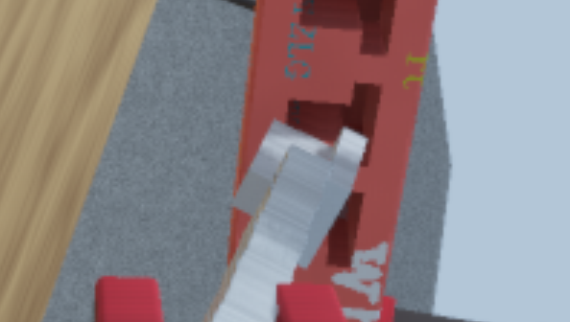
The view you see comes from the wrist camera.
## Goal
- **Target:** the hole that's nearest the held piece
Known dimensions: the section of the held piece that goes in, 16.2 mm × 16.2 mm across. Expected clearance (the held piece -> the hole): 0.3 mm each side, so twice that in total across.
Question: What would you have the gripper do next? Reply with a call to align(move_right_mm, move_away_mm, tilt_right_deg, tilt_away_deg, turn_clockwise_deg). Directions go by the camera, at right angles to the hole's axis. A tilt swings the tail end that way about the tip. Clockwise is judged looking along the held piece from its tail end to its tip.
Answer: align(4.8, 0.2, 9, 2, -19)
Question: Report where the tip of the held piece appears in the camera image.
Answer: [306, 154]
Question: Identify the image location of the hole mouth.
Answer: [330, 122]
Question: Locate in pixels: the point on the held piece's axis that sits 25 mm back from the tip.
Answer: [284, 207]
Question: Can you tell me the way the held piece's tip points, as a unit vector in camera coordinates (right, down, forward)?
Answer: [0.34, -0.43, 0.84]
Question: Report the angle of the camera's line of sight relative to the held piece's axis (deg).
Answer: 22.3
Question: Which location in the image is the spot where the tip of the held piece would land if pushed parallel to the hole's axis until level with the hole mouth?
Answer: [305, 124]
